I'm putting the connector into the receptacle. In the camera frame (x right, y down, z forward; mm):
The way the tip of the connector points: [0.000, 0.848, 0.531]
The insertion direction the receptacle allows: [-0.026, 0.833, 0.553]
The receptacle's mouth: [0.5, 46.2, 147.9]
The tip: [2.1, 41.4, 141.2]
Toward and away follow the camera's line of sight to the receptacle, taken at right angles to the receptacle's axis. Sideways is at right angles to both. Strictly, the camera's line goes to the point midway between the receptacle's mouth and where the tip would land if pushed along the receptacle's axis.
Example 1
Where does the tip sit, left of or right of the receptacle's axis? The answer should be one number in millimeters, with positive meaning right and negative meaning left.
2
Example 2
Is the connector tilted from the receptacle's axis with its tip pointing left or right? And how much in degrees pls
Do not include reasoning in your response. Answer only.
right, 2°
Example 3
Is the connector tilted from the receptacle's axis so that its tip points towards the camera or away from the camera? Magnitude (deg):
towards, 1°
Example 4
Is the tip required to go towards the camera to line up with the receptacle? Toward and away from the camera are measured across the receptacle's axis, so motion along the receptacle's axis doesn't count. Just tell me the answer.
no
